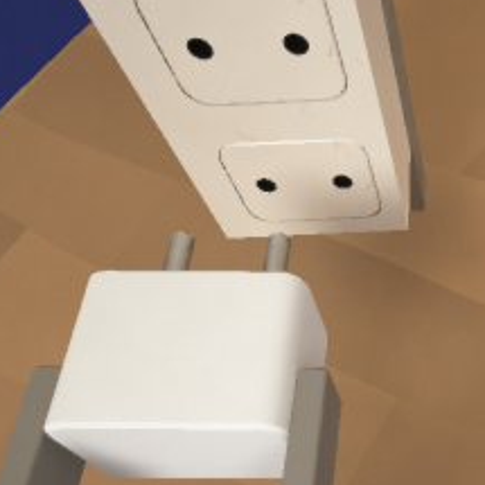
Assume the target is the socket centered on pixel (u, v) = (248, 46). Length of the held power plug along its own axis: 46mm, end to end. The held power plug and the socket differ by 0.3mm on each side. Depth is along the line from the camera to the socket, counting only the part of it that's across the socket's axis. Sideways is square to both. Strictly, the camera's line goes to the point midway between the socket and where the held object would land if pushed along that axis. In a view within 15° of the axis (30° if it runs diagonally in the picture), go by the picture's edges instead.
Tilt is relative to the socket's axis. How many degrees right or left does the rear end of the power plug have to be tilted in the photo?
2° right.
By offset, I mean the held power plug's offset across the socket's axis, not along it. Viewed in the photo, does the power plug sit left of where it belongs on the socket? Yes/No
No
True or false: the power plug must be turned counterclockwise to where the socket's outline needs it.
True
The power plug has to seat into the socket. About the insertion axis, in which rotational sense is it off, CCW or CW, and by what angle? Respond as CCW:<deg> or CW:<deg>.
CW:3
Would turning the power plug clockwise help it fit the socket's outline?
No.
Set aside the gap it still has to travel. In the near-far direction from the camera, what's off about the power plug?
It's too far from the camera.
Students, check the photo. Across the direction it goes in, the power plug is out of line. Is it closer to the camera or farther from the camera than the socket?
Farther
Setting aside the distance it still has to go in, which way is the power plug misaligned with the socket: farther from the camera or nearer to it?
Farther
